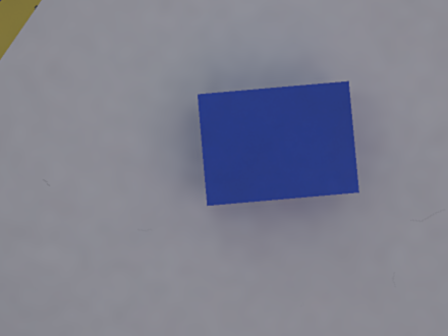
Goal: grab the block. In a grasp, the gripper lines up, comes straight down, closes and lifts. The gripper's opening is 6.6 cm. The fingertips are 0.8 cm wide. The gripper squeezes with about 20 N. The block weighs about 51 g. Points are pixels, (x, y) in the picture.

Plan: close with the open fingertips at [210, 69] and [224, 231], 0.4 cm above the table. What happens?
It's held firmly, and lifts cleanly.
